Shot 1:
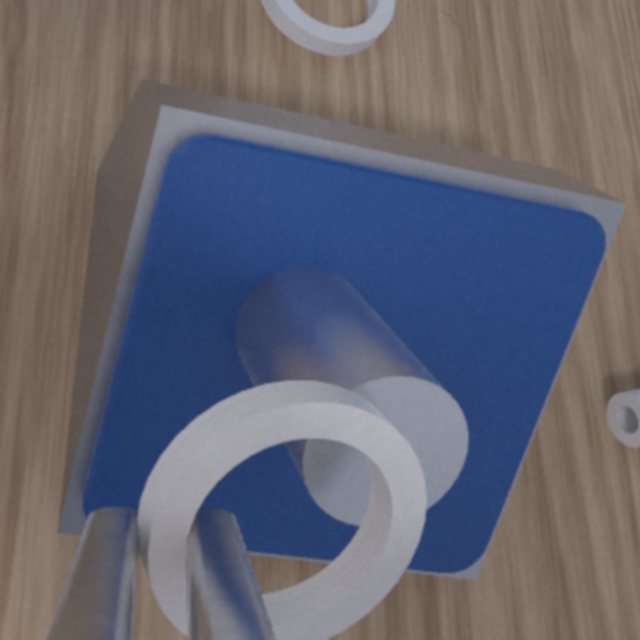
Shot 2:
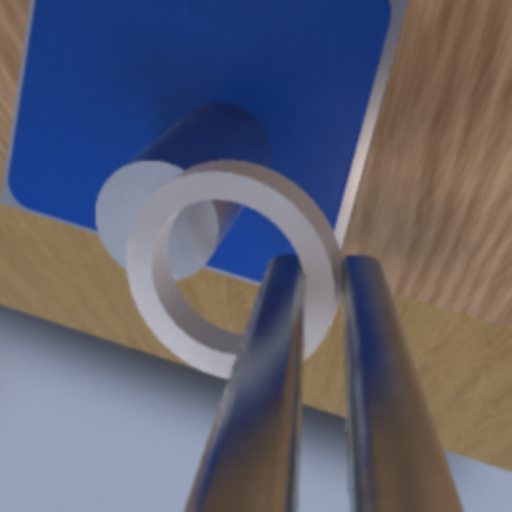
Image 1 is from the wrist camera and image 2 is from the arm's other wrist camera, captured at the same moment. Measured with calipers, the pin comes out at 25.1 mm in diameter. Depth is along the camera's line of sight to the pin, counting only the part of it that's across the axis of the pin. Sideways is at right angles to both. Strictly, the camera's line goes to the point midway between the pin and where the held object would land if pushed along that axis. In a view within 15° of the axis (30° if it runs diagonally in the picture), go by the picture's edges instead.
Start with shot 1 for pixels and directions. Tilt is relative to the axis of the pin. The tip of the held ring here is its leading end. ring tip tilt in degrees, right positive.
-5
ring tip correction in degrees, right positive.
5
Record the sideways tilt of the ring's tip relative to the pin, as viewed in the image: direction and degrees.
Left, 5°
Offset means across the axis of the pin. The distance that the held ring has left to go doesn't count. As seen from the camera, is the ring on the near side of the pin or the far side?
near
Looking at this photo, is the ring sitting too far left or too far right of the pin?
It's sitting too far left.
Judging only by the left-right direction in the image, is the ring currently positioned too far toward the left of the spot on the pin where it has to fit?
Yes
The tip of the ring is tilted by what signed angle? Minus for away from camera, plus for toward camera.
+3°
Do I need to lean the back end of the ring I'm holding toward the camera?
Yes.
